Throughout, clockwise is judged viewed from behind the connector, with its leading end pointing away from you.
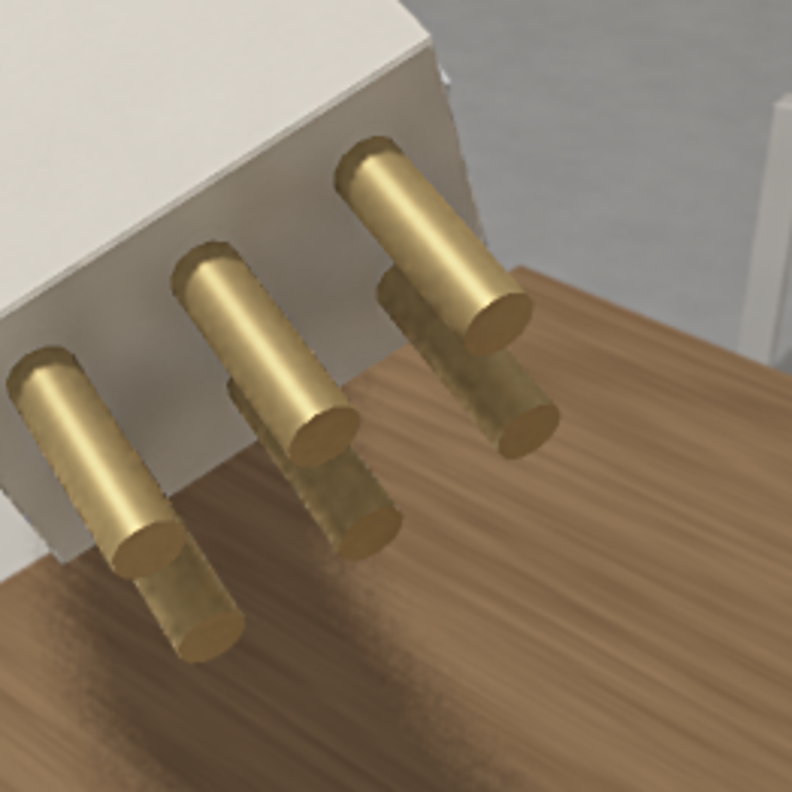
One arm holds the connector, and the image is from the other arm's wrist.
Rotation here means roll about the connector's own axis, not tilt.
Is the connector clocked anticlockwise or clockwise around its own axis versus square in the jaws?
Clockwise
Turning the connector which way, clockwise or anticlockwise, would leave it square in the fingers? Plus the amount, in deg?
Anticlockwise, 30°
